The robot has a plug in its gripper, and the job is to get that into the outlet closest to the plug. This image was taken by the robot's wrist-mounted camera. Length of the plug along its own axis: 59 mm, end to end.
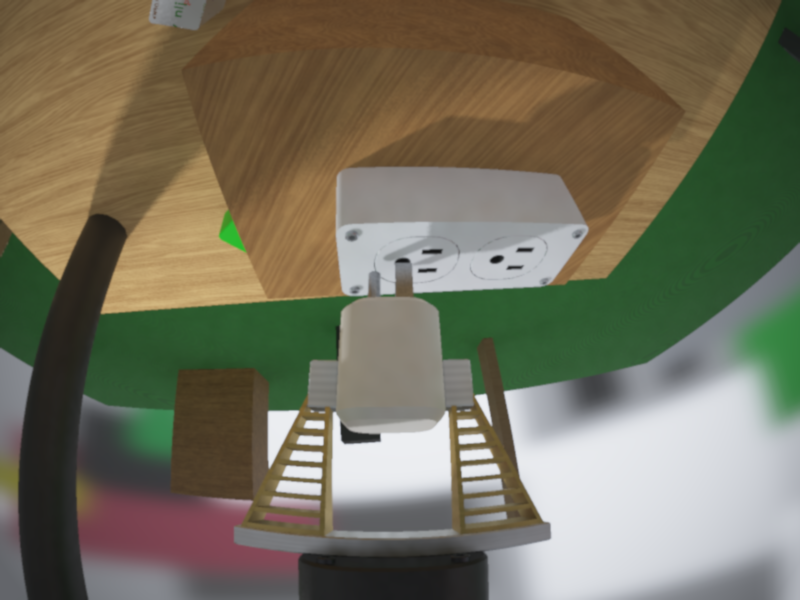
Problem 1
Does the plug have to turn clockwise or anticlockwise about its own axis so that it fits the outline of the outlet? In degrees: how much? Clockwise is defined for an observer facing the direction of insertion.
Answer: 3° clockwise
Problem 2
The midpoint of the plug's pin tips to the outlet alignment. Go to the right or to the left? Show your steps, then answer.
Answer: Leading end at [389, 273], outlet at [417, 261]
Gap along the axis ≈ 5.1 mm
Pushed straight in, it lands at [388, 262]
Its miss has a component of 28.4 px to the left
Scale that way ≈ 2.52 px/mm
Offset = 28.4 / 2.52 = 11.3 mm
Final answer: Right
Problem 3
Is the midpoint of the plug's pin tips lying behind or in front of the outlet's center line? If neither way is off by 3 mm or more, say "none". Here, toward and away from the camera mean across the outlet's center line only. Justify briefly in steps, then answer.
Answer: Leading end at [389, 273], outlet at [417, 261]
Gap along the axis ≈ 5.1 mm
Pushed straight in, it lands at [388, 262]
Its miss has a component of 2.8 px toward the viewer
Scale that way ≈ 1.46 px/mm
Offset = 2.8 / 1.46 = 1.9 mm
Final answer: none
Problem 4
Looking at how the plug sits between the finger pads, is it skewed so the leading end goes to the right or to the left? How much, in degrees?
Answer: 0°
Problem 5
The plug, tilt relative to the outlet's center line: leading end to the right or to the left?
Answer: Right
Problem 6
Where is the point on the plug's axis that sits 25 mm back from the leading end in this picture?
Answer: [390, 331]
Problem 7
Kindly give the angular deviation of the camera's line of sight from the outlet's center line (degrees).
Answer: 55
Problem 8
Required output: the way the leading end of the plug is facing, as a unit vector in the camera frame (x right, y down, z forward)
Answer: [-0.02, -0.85, 0.52]
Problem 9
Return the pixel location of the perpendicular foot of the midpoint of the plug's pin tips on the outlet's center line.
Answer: [418, 272]
